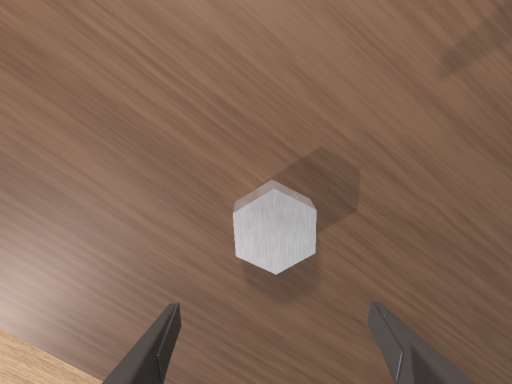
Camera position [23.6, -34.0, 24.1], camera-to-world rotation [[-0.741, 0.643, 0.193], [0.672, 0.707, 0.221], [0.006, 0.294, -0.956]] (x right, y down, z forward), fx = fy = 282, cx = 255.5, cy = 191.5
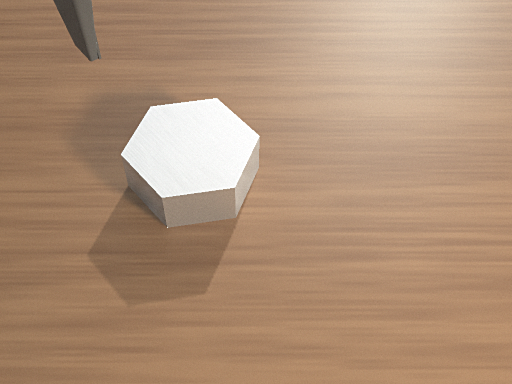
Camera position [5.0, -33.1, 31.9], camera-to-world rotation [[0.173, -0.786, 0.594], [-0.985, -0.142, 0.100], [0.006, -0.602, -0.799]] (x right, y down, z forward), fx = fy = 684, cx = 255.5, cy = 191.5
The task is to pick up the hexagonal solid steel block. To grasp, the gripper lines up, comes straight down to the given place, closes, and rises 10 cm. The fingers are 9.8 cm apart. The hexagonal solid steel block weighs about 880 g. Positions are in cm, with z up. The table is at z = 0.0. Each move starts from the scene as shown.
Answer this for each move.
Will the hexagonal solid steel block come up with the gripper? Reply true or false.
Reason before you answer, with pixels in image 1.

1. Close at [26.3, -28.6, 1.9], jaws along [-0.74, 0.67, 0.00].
Open fingertips: [213, 180] and [334, 179]
Their height above the table: 1.9 cm
Way in: clear.
The fingers overlap it by 0.9 cm from their tips.
They meet a corner or a slope.
That's too steep for friction to hold.
Answer: false

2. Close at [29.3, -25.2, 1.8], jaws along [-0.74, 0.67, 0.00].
Open fingertips: [217, 229] and [330, 229]
Their height above the table: 1.8 cm
Way in: clear.
The fingers overlap it by 1.0 cm from their tips.
Width at the pads: 6.7 cm
Once gripped, the pads press on it head-on.
Weight: about 880 g
Center of mass: [273, 226], 0.1 cm horizontally from the middle of where it's gripped
The pads can hold that.
Answer: true

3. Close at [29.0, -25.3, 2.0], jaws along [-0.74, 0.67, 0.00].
Open fingertips: [218, 228] and [333, 227]
Their height above the table: 2.0 cm
Way in: clear.
The fingers overlap it by 0.8 cm from their tips.
Width at the pads: 6.7 cm
Once gripped, the pads press on it head-on.
Weight: about 880 g
Center of mass: [273, 226], 0.1 cm horizontally from the middle of where it's gripped
The pads can hold that.
Answer: true

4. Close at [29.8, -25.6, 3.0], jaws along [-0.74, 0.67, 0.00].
Open fingertips: [207, 237] and [326, 236]
Their height above the table: 3.0 cm
Way in: clear.
Between the pads: nothing. They close 0.2 cm short of it.
Answer: false

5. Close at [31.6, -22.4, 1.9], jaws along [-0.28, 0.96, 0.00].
Open fingertips: [227, 241] and [319, 291]
Their height above the table: 1.9 cm
Way in: clear.
The fingers overlap it by 1.0 cm from their tips.
They meet a corner or a slope.
That's too steep for friction to hold.
Answer: false
